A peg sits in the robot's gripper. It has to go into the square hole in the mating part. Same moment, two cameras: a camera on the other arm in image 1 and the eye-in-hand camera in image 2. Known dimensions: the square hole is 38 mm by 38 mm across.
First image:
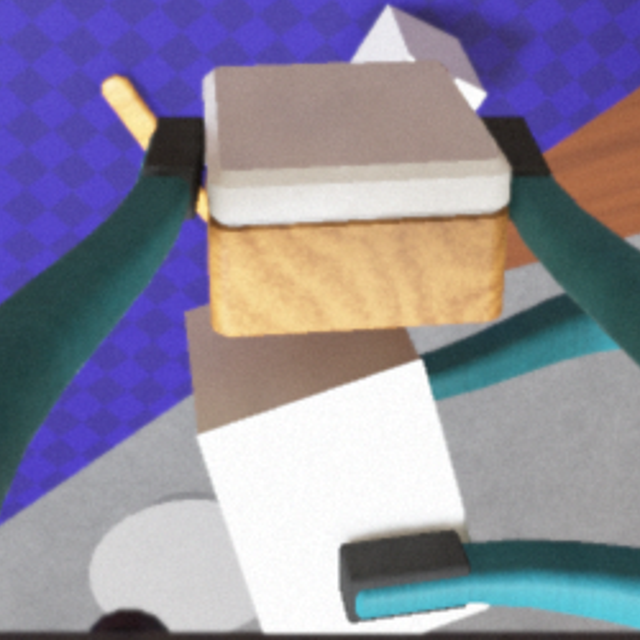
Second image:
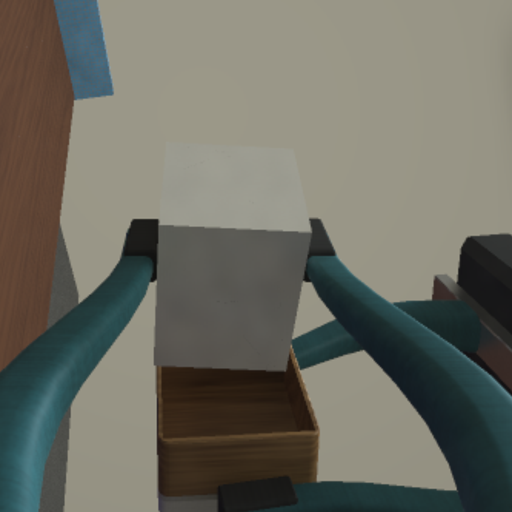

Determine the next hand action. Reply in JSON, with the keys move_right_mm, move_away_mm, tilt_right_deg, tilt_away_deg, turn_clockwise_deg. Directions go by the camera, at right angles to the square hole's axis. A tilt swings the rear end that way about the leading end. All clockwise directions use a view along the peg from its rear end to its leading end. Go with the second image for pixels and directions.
{"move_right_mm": 3.6, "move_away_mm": -6.9, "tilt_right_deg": -4, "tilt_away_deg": 15, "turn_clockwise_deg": -4}
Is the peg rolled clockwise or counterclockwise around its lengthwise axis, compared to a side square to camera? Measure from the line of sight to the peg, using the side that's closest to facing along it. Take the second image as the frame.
counterclockwise
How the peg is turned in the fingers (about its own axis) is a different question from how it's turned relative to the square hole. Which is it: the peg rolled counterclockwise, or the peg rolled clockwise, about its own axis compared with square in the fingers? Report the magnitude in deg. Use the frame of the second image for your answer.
0°
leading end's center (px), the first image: (292, 334)
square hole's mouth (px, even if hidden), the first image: (340, 251)
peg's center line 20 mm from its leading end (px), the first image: (324, 436)
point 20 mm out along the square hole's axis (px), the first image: (339, 363)
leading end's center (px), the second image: (218, 317)
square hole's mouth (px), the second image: (230, 383)
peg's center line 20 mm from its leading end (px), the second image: (224, 263)
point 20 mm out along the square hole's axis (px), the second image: (231, 319)
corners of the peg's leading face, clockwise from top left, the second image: (160, 271), (273, 276), (285, 371), (153, 365)
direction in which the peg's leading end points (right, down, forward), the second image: [-0.06, 0.87, 0.49]
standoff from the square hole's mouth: 16.1 mm
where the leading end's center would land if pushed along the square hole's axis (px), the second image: (217, 367)
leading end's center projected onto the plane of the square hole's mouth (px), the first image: (292, 244)
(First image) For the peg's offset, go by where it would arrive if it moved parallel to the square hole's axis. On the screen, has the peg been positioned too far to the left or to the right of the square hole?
It has been positioned too far to the left.
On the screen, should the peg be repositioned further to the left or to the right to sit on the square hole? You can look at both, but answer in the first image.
It should be repositioned further to the right.
